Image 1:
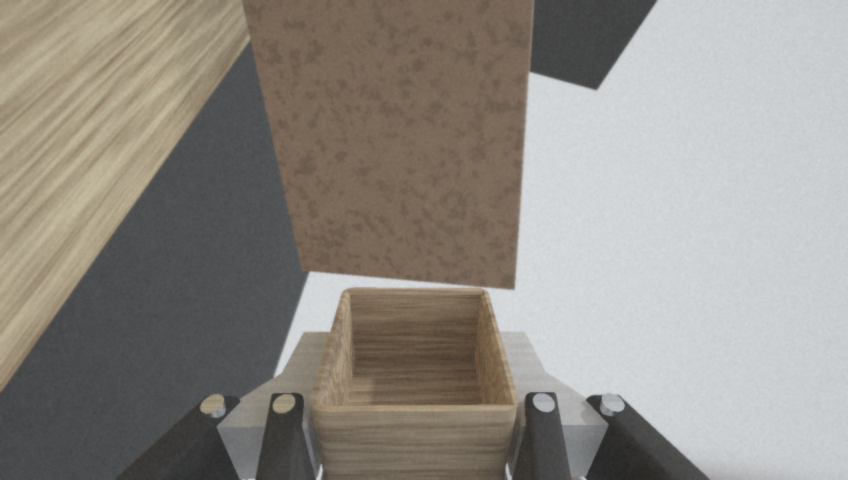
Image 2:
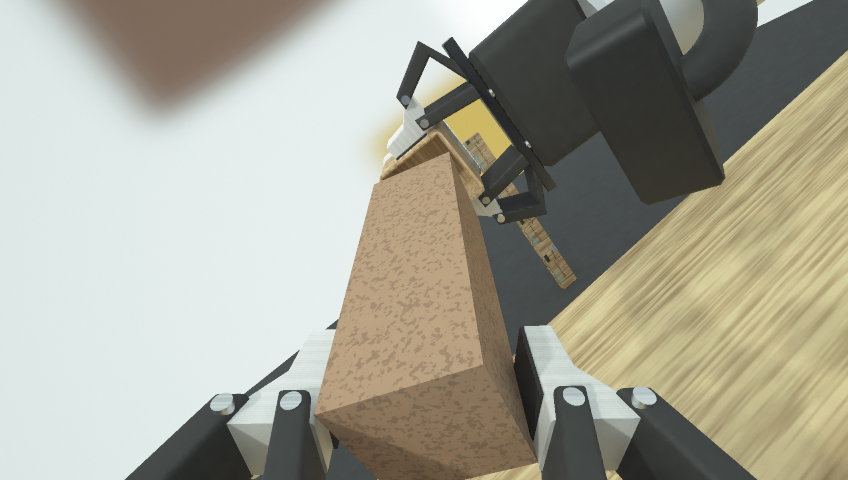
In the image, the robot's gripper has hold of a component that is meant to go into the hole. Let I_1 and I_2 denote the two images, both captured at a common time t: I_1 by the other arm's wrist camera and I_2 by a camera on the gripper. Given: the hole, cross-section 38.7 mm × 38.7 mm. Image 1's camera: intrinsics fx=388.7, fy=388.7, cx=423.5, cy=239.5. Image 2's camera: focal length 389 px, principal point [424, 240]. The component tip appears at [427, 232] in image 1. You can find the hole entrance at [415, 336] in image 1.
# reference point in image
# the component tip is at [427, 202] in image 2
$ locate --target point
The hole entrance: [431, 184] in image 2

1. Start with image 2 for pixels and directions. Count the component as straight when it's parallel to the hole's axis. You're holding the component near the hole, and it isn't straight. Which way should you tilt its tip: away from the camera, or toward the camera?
away
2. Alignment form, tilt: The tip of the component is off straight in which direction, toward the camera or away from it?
The tip is off straight by 4° toward the camera.
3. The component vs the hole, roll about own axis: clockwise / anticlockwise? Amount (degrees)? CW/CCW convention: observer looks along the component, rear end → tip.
Clockwise, 15°
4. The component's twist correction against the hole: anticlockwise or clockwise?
The twist correction is anticlockwise.
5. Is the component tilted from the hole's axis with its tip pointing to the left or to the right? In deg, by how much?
Left, 1°
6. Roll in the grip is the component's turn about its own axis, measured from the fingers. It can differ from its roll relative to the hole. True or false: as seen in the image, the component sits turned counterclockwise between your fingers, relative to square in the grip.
True
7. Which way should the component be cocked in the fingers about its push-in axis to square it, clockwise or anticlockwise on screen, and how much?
clockwise, 23°
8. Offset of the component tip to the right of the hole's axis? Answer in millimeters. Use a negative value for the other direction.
-1.9
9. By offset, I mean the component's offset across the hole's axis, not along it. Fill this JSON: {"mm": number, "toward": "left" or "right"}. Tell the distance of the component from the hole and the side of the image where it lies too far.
{"mm": 1.9, "toward": "left"}
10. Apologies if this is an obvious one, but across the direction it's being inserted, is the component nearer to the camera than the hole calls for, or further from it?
nearer
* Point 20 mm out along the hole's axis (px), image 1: [415, 268]
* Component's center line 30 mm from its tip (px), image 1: [419, 83]
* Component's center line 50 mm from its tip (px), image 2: [428, 262]
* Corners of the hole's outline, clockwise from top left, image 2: [382, 179], [437, 135], [480, 189], [427, 228]
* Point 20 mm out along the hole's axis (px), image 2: [431, 198]
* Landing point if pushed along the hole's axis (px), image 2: [428, 181]
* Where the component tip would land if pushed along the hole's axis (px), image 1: [425, 335]
